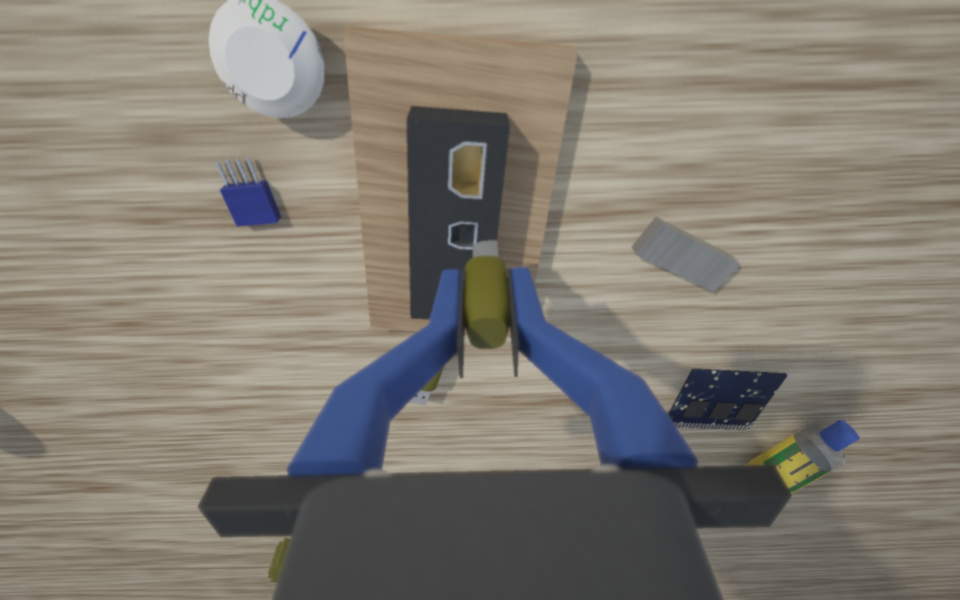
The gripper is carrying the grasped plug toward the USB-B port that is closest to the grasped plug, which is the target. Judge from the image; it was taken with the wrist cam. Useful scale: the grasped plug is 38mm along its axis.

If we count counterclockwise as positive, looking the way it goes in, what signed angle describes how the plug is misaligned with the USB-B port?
6°
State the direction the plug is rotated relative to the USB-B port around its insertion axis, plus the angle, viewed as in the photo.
counterclockwise, 6°
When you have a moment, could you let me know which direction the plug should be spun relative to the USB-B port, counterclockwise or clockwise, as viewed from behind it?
Clockwise
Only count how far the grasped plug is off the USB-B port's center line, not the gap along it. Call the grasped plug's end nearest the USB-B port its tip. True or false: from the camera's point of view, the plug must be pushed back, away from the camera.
False
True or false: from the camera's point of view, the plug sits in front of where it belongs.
False
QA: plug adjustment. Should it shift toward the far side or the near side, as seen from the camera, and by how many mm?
Near side, 0.6 mm
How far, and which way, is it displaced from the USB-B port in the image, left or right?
7.1 mm right
